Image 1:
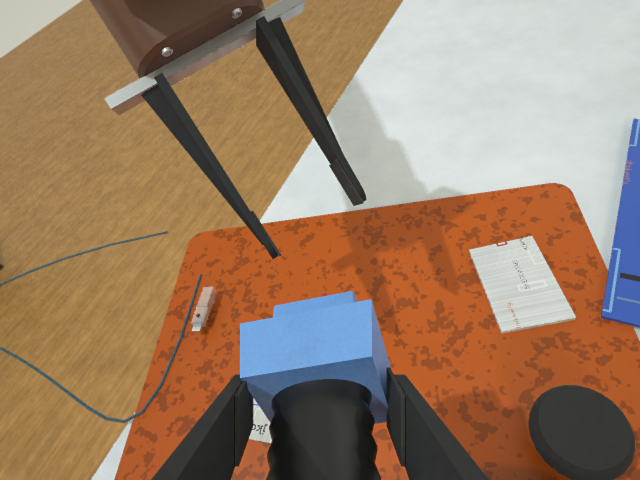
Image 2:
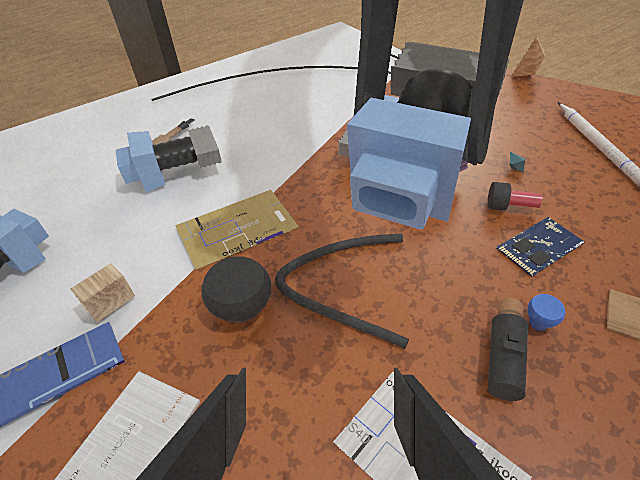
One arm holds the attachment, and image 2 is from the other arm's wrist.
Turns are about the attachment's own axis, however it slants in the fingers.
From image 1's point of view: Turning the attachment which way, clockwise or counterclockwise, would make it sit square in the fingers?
clockwise

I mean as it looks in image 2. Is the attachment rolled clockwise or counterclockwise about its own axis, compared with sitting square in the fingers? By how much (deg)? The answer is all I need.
15° clockwise
